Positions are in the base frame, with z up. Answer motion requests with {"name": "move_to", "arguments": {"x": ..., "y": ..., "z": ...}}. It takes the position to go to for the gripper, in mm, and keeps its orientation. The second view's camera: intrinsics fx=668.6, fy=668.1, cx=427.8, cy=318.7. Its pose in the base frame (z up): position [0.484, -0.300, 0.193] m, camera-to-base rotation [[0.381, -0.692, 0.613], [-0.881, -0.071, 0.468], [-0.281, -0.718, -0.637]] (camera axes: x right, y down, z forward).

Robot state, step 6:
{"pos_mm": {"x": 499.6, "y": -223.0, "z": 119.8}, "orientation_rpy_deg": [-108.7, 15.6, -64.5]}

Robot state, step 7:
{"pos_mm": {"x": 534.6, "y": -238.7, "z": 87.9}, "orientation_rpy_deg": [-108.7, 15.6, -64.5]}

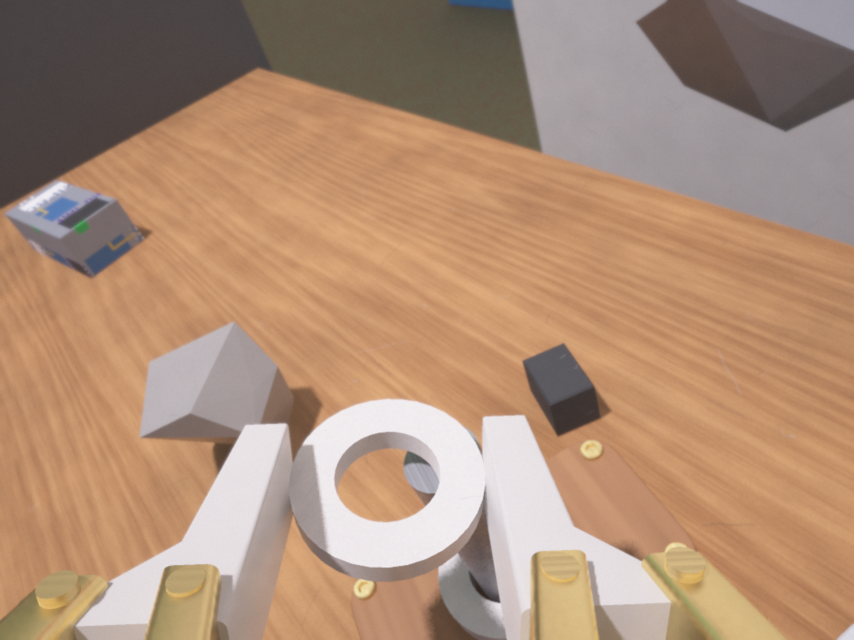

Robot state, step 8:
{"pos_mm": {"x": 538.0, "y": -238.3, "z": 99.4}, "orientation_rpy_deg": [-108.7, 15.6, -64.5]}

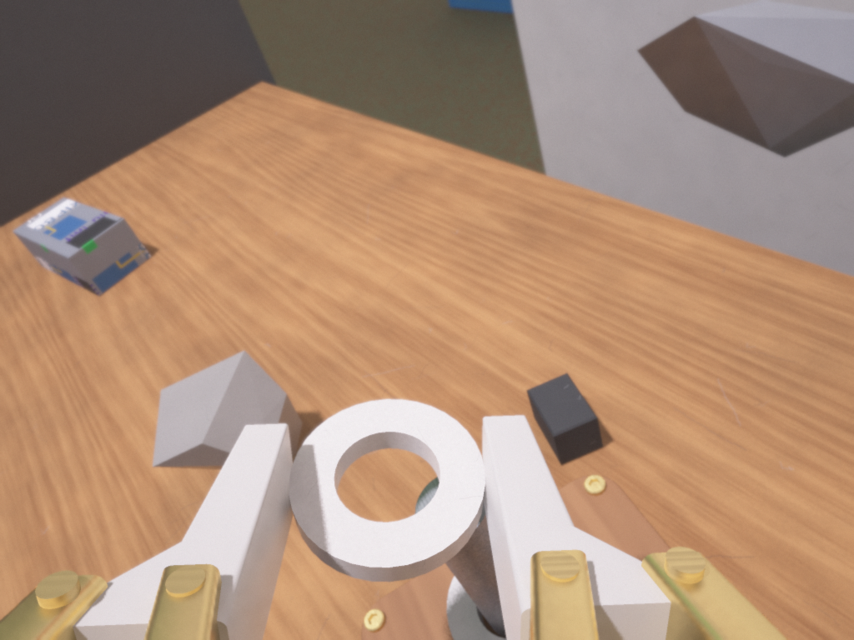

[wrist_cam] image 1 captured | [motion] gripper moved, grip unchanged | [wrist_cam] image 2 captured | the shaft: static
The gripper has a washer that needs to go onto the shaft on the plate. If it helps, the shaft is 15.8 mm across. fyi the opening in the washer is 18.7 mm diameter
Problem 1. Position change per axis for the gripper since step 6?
{"x": 38.4, "y": -15.3, "z": -20.4}
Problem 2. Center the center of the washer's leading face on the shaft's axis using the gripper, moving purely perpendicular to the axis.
{"name": "move_to", "arguments": {"x": 546.0, "y": -241.4, "z": 100.0}}
